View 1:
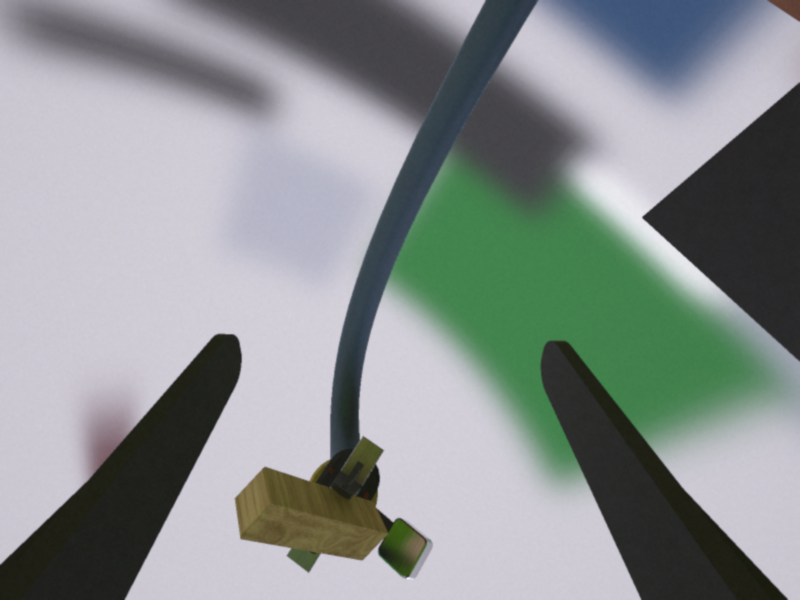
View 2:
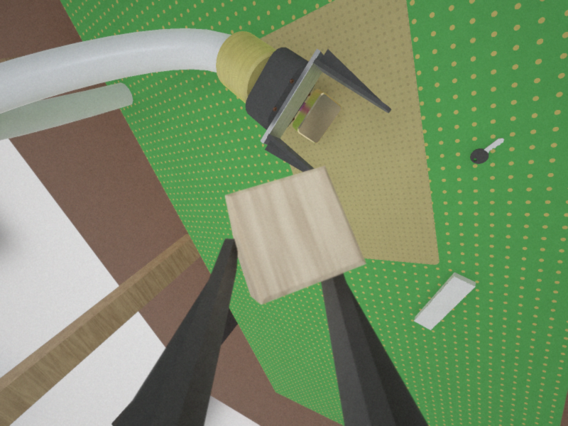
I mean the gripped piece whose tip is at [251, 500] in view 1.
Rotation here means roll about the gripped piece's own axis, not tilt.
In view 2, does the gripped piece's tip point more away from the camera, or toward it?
away

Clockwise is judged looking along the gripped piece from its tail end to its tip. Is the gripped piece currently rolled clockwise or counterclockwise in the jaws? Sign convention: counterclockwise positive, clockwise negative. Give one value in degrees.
+21

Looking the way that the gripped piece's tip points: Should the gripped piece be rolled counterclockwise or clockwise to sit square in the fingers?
clockwise
